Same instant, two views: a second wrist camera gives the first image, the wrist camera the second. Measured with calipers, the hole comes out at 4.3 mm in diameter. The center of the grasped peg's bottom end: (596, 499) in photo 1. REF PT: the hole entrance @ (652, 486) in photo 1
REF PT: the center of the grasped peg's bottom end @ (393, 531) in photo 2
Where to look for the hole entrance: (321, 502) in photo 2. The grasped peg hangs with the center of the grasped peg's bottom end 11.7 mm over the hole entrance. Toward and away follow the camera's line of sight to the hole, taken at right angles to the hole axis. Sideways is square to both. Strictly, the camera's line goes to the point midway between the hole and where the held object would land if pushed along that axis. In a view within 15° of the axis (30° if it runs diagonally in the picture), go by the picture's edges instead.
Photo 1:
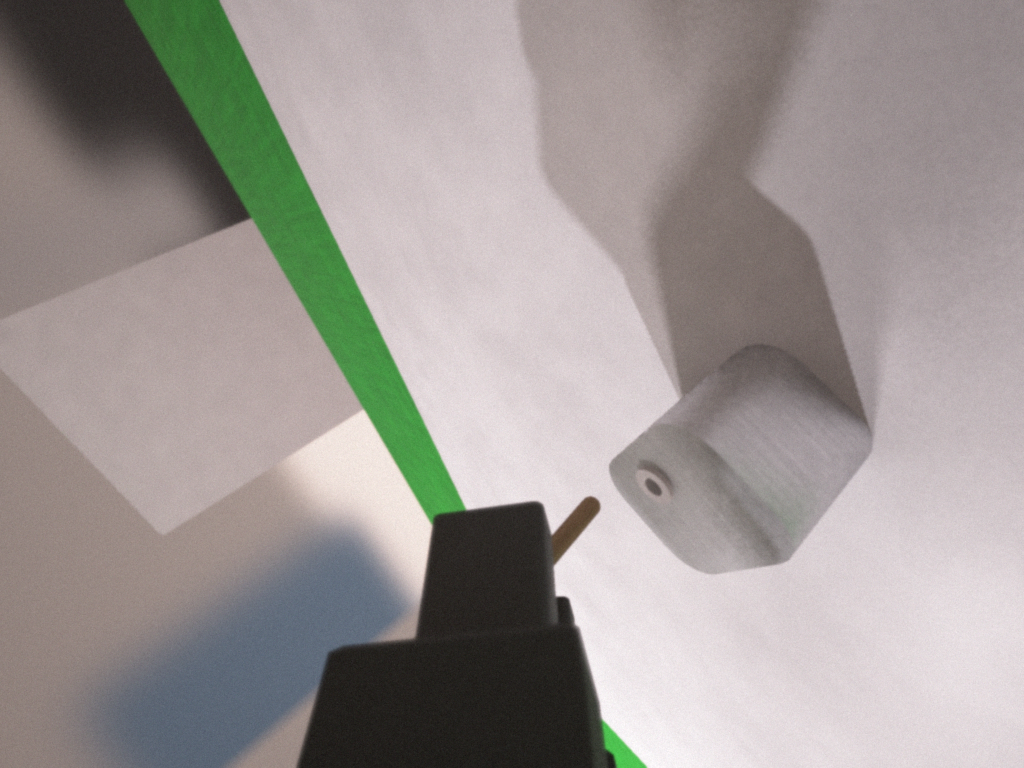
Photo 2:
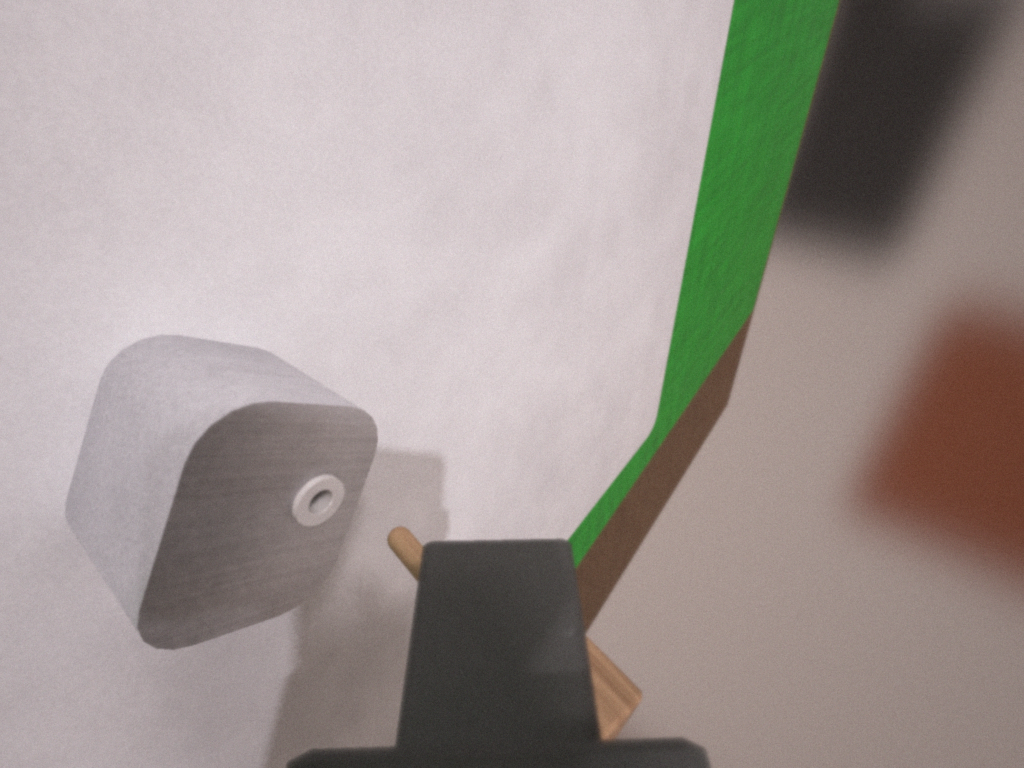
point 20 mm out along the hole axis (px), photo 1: (587, 549)
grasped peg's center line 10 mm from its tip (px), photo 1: (567, 533)
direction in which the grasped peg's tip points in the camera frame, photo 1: [0.65, -0.53, 0.54]
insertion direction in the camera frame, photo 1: [0.75, -0.53, 0.41]
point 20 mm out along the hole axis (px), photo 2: (402, 568)
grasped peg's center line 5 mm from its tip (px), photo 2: (410, 551)
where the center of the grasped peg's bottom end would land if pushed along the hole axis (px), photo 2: (349, 497)
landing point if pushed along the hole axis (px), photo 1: (633, 465)
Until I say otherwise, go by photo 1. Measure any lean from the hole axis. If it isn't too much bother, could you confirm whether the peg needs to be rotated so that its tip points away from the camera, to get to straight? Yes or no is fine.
No
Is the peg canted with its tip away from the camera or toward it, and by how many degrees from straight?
Tip away from the camera, 7°
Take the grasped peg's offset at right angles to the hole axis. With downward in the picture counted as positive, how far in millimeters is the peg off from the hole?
-5.8 mm
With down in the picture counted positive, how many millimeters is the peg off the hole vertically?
-5.8 mm
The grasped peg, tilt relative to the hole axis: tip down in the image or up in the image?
up
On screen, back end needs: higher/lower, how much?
Higher, 6°
